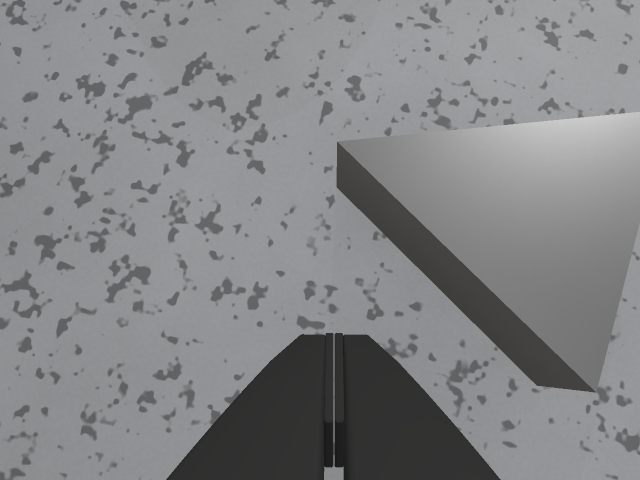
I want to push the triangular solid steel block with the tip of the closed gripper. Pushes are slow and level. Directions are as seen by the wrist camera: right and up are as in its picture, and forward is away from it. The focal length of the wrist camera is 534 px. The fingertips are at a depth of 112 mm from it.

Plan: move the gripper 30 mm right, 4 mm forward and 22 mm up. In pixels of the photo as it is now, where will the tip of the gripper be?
[469, 250]

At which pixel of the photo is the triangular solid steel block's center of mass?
[507, 226]

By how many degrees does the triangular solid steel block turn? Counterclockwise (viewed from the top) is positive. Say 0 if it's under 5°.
0
